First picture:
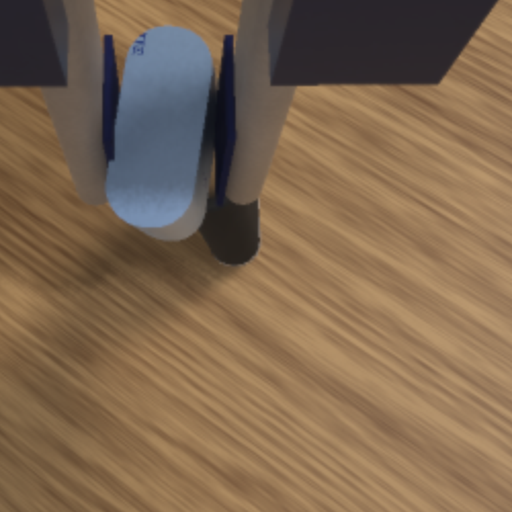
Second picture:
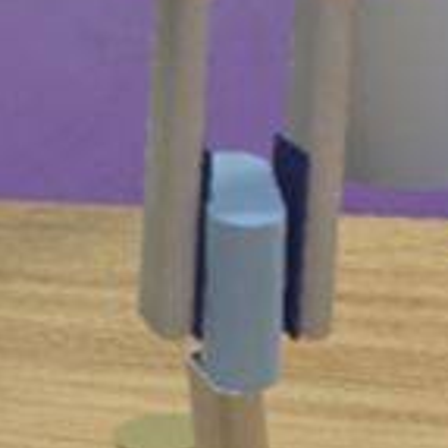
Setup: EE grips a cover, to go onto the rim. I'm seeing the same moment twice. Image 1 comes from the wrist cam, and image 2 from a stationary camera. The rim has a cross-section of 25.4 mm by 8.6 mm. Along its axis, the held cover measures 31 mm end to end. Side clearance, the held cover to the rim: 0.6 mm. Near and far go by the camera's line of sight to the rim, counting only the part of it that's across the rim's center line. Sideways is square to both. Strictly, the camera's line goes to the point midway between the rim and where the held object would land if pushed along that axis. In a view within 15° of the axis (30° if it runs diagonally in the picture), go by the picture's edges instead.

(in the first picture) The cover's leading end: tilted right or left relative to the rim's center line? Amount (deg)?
0°

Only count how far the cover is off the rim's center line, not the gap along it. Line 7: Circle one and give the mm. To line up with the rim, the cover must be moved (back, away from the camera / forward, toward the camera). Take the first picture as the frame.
Back, away from the camera, 13 mm

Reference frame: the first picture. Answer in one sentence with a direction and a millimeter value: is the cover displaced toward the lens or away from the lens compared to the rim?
It is displaced 13 mm toward the lens.

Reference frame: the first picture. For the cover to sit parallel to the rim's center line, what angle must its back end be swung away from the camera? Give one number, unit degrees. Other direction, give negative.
10

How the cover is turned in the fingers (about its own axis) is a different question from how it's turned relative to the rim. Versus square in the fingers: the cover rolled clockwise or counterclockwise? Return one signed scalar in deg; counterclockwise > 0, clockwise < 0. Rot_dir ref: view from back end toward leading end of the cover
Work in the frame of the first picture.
-9

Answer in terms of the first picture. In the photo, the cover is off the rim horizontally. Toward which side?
The left side

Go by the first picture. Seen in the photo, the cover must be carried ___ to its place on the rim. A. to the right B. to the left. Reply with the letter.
A

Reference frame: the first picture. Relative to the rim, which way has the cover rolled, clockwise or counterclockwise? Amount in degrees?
clockwise, 10°

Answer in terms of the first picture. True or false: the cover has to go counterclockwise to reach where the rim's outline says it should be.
True.
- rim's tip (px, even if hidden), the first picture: (189, 101)
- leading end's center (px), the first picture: (177, 158)
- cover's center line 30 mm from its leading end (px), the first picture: (160, 127)
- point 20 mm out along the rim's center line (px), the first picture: (172, 58)
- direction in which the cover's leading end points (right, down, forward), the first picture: [0.08, 0.12, 0.99]
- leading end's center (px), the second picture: (235, 351)
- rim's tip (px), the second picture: (222, 368)
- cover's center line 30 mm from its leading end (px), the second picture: (239, 194)
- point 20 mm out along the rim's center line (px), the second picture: (212, 263)
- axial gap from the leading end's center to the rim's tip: 8 mm
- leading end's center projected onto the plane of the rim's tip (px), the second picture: (240, 396)
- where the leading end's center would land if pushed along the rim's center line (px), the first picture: (184, 171)

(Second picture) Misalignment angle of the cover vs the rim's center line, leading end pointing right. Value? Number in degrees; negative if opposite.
-6

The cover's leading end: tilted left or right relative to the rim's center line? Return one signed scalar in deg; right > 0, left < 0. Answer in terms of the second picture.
-6
